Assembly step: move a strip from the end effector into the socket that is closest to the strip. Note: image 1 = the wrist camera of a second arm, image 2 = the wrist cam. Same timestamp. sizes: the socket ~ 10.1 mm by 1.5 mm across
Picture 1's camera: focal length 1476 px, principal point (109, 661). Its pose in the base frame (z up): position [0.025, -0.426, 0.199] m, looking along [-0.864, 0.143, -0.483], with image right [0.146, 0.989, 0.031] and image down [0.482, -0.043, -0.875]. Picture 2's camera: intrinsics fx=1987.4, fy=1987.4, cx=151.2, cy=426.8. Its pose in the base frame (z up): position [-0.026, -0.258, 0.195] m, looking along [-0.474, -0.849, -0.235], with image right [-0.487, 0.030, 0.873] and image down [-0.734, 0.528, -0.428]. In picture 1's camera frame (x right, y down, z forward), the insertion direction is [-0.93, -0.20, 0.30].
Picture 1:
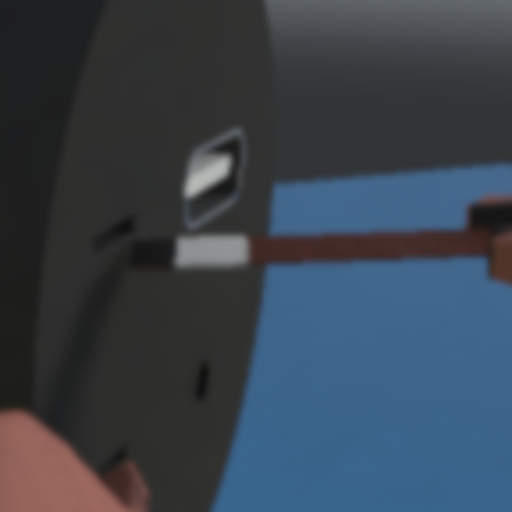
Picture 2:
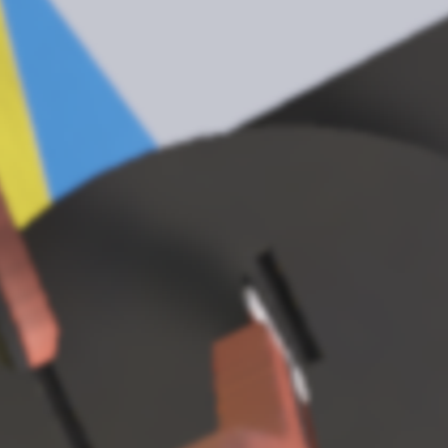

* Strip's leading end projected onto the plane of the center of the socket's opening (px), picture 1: (116, 253)
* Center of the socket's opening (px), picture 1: (114, 236)
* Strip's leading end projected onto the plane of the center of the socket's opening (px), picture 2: (273, 319)
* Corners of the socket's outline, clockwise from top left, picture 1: (93, 240), (134, 216), (134, 233), (93, 258)
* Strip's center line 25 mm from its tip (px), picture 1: (422, 244)
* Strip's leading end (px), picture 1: (131, 254)

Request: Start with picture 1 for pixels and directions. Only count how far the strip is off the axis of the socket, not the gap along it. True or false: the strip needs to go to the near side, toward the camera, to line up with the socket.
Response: True

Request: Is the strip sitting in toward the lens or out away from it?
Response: out
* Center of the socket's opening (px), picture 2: (286, 306)
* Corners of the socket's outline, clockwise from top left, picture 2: (252, 256), (267, 248), (320, 356), (304, 364)
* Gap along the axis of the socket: 1.5 mm
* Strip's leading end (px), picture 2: (270, 320)
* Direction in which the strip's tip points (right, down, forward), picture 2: [0.00, -0.33, 0.95]
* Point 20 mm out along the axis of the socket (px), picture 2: (247, 318)

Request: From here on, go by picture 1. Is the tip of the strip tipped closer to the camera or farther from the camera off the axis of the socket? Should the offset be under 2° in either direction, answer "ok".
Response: Closer
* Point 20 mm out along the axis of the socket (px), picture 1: (340, 264)

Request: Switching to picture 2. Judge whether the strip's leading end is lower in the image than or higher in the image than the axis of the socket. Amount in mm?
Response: Lower, 1.1 mm

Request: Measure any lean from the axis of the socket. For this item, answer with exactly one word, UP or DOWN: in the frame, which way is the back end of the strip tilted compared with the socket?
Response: DOWN

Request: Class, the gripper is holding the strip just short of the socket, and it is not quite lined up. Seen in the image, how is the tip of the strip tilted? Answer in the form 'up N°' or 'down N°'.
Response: up 13°
